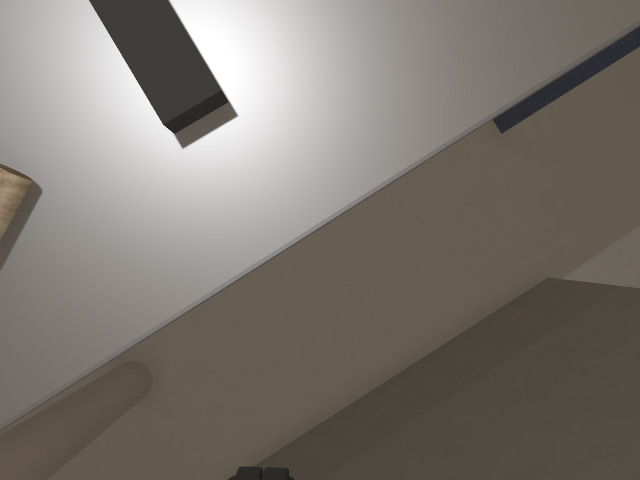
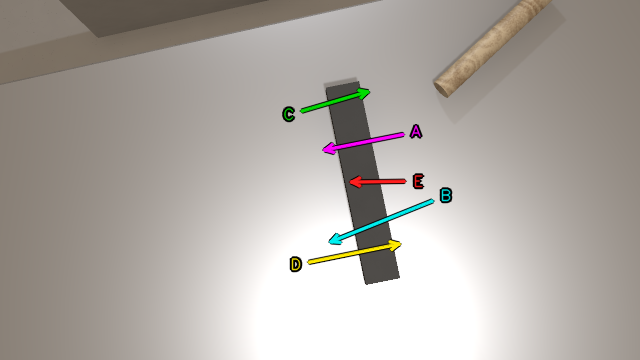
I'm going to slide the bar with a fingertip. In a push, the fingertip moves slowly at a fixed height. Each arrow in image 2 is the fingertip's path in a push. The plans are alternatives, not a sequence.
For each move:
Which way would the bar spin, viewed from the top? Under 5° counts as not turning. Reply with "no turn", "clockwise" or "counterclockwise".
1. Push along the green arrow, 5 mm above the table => clockwise
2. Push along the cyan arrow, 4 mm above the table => clockwise
